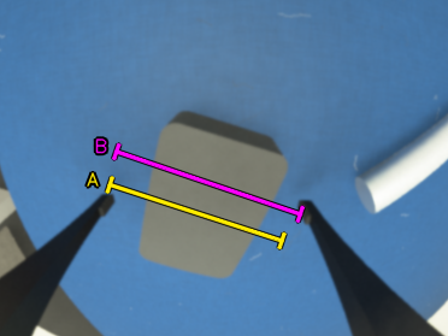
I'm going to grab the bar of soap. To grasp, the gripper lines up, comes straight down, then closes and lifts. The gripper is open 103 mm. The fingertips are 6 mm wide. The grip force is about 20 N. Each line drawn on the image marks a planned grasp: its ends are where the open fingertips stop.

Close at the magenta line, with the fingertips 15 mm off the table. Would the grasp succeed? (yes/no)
yes
